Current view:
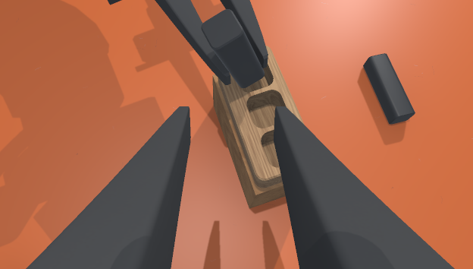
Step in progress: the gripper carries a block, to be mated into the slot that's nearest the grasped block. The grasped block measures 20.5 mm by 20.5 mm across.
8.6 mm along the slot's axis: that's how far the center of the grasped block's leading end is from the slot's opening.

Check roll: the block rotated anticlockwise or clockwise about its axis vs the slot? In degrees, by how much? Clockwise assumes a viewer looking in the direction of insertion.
7 degrees anticlockwise
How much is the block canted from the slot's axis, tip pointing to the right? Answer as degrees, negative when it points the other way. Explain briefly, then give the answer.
Tip at (247, 72)
50 mm back along its center line: (229, 41)
If it were straight, that would be at (247, 33)
The difference has a component of 18.3 px to the left
At about 1.67 px/mm, that's 18.3 / 1.67 = 11.0 mm
Its rear end leans asin(11.0 / 50) = 13° that way, so its tip points to the right
So: 13
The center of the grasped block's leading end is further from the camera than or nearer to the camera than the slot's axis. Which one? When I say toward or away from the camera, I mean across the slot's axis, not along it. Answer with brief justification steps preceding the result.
Tip at (247, 72), slot at (253, 73)
Gap along the axis ≈ 8.6 mm
Pushed straight in, it lands at (247, 77)
Its miss has a component of 3.6 px nearer to the camera
Scale that way ≈ 1.22 px/mm
Offset = 3.6 / 1.22 = 3.0 mm
So: Nearer
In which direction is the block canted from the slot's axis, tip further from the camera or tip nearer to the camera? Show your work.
Tip at (247, 72)
50 mm back along its center line: (229, 41)
If it were straight, that would be at (247, 33)
The difference has a component of 6.4 px nearer to the camera
At about 1.44 px/mm, that's 6.4 / 1.44 = 4.4 mm
Its rear end leans asin(4.4 / 50) = 5° that way, so its tip points further from the camera
So: Further
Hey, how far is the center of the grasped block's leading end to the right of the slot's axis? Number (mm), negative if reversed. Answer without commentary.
-4.0
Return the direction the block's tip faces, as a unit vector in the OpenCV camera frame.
[0.27, 0.29, 0.92]
